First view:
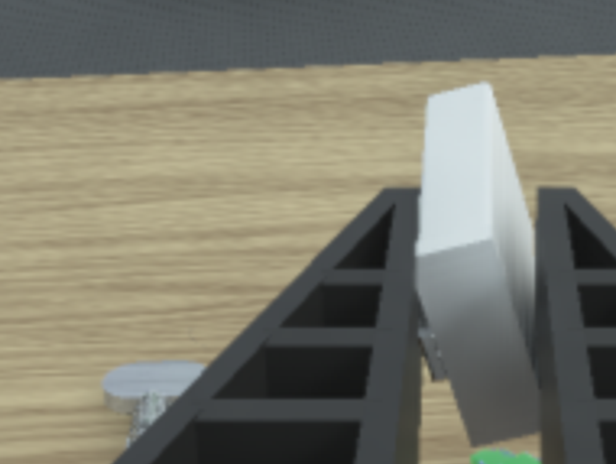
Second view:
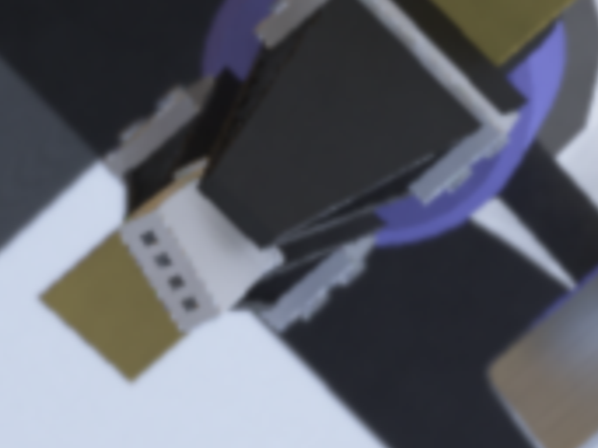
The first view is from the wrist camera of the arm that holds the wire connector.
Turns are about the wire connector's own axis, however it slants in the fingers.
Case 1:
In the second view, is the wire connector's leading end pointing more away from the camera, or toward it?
toward
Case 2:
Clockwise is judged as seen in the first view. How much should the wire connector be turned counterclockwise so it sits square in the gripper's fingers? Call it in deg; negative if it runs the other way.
-15.4
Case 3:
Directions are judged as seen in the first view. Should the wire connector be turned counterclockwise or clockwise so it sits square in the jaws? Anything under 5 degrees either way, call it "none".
clockwise
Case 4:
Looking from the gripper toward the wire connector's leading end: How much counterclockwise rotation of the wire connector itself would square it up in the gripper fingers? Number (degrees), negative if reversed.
-15.4
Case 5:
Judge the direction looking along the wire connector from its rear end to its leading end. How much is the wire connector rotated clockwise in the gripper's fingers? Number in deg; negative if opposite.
-15.4
